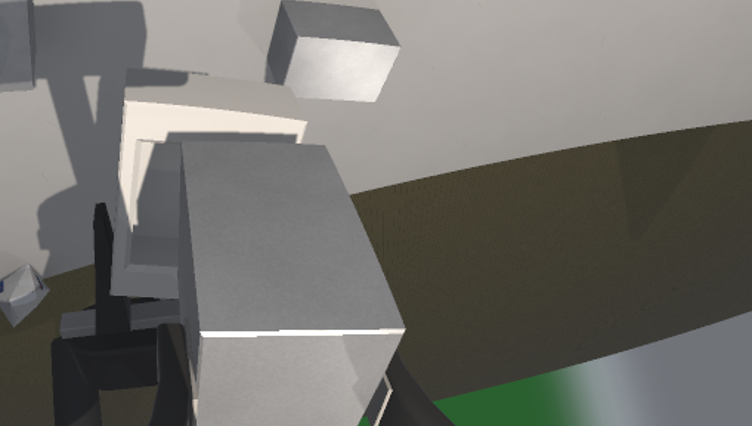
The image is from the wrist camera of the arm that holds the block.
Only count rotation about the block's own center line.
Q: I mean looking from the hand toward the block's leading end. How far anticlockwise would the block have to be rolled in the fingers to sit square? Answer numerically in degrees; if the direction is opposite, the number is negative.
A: 0
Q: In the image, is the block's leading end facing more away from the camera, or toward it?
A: away
